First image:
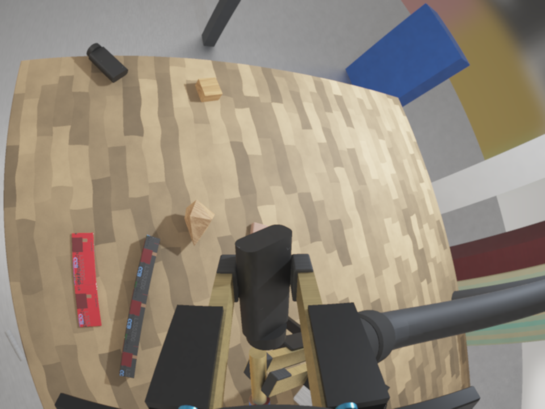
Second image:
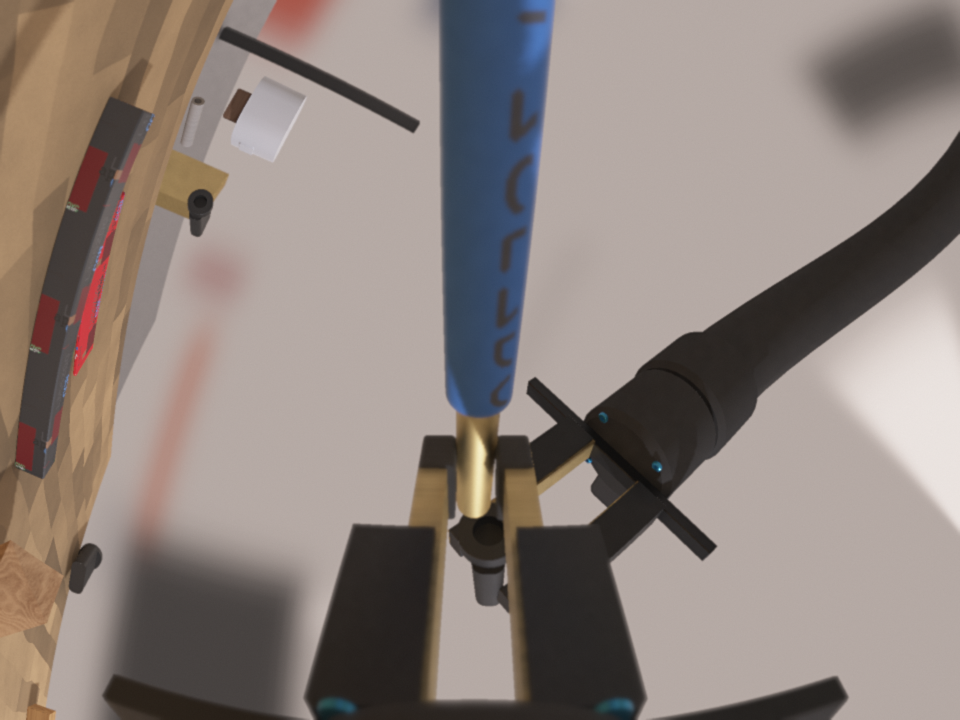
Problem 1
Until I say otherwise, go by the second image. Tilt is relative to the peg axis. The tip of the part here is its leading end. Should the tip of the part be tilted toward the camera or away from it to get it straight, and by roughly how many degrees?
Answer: Away from the camera, 3.2°
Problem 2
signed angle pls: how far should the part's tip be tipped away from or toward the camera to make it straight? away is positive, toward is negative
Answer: +3.2°
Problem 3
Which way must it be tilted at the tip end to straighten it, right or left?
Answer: right
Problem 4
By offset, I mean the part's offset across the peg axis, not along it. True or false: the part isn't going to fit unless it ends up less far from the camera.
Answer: False
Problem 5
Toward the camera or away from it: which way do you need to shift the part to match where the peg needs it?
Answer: Away
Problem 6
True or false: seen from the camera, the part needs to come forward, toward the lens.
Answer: False
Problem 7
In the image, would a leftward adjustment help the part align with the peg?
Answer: Yes
